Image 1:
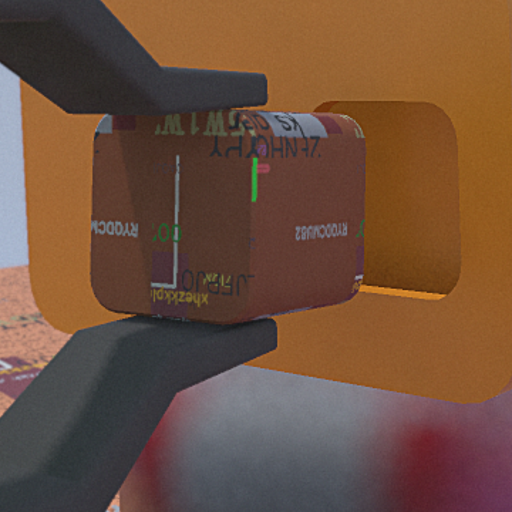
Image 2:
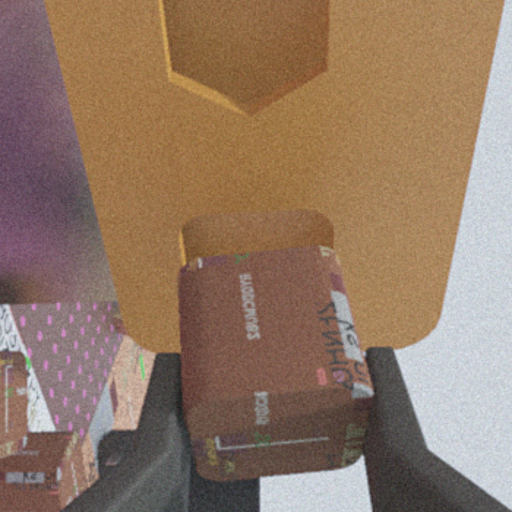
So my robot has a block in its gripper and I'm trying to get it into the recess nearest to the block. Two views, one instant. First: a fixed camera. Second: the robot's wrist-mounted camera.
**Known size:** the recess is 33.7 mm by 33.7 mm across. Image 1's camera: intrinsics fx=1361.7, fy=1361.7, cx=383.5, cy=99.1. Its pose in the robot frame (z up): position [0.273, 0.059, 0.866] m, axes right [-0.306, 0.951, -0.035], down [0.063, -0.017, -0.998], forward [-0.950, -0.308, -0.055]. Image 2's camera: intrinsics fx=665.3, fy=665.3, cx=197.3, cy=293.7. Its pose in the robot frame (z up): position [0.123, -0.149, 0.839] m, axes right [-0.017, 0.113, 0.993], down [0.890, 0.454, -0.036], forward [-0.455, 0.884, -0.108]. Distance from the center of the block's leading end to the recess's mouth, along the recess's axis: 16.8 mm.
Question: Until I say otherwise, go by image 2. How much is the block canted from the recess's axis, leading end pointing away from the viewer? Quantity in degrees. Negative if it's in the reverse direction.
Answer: -7.8
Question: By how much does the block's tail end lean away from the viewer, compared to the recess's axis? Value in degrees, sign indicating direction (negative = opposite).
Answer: 7.8
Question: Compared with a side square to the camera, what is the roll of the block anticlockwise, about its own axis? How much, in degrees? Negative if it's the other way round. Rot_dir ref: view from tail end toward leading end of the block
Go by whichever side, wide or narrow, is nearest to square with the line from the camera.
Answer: -3.6
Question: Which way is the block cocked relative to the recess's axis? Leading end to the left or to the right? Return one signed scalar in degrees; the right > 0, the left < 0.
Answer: -5.7
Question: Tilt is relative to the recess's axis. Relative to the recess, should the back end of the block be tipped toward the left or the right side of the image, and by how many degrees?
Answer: Toward the left side, 5.7 degrees
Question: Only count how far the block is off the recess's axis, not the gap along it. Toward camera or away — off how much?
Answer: 6 mm toward the camera.
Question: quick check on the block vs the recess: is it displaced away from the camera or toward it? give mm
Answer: toward the camera, 6 mm
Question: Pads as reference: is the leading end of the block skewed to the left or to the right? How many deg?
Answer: Left, 5.5°
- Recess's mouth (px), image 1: (380,197)
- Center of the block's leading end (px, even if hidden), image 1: (286,206)
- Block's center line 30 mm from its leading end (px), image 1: (171,213)
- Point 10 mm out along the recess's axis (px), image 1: (343,205)
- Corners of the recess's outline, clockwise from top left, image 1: (303,100), (456,101), (462,303), (310,285)
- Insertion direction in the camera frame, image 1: [0.62, -0.06, 0.78]
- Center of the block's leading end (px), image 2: (258,302)
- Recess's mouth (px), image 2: (257,272)
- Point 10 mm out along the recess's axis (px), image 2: (258,302)
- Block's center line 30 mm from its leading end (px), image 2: (278,434)
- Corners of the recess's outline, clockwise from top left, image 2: (175,215), (335,208), (329,322), (192,326)
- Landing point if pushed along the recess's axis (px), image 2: (258,250)
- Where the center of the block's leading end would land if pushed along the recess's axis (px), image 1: (351,194)
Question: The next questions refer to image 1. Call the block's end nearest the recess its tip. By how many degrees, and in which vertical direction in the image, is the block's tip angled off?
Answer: 3.9° down
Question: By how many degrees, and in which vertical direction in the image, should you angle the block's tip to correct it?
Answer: 3.9° up
